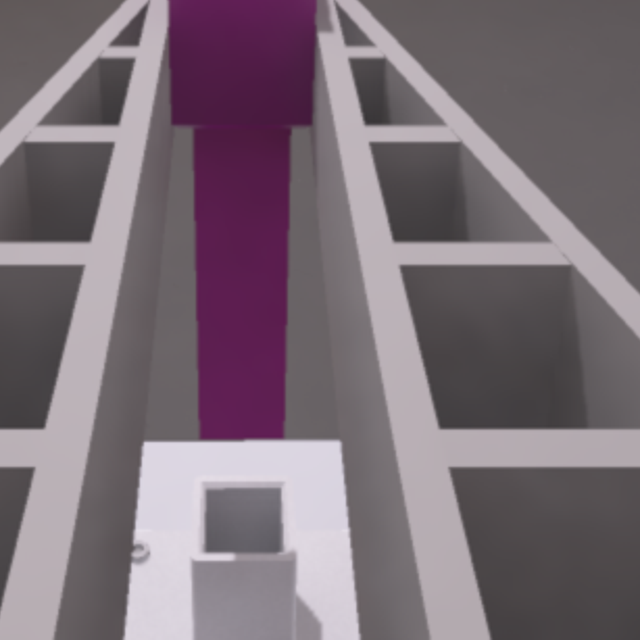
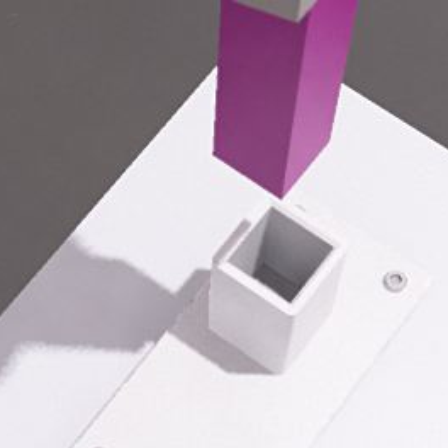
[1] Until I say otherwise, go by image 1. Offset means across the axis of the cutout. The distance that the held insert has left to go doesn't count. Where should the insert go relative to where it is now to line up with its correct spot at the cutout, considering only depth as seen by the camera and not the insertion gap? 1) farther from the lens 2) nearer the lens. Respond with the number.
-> 1
